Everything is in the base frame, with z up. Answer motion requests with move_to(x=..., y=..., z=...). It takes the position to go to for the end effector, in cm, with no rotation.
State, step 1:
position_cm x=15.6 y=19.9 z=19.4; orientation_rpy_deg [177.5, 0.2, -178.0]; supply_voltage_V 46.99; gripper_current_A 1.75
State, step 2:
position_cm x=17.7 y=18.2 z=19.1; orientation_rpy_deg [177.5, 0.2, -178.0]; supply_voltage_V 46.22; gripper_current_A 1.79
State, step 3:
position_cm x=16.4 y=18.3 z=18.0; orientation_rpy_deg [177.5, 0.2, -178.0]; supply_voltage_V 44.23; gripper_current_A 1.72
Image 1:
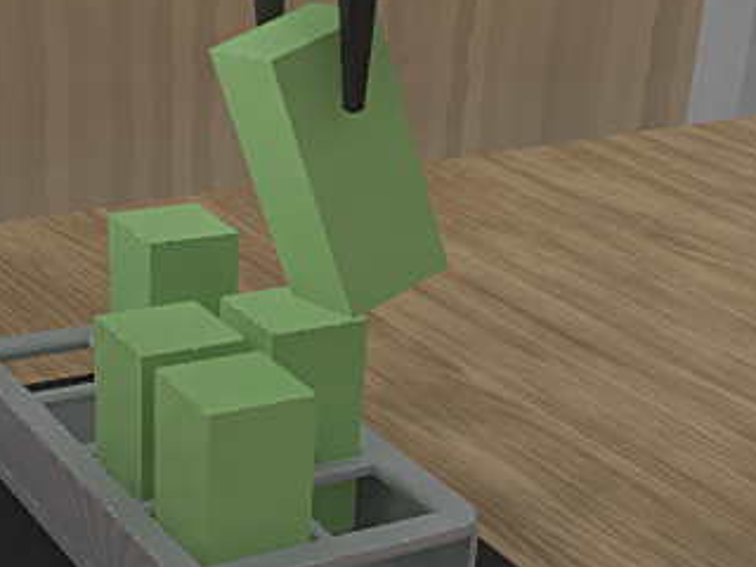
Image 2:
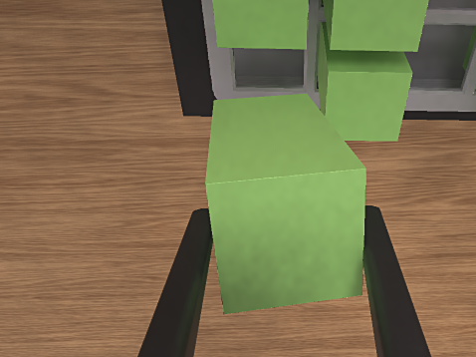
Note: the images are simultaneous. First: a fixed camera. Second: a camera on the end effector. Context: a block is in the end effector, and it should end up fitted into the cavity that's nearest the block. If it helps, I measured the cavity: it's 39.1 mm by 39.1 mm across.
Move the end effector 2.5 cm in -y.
move_to(x=16.4, y=15.8, z=18.0)
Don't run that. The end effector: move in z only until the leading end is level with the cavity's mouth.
move_to(x=16.4, y=18.3, z=10.4)
